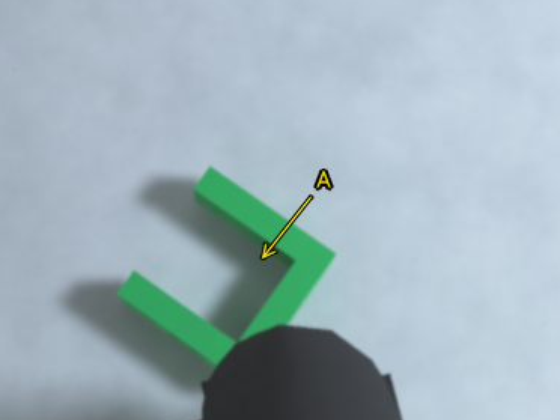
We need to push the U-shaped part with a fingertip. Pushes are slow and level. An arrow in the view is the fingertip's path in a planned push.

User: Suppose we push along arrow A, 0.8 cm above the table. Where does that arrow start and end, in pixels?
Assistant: From [310, 197] to [263, 257]

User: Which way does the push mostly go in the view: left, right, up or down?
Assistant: down

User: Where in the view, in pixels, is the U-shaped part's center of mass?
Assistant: [239, 287]

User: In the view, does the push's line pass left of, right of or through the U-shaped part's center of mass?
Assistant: Through it

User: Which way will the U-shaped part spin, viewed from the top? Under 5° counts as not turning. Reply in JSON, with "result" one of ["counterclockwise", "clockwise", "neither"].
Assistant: {"result": "neither"}
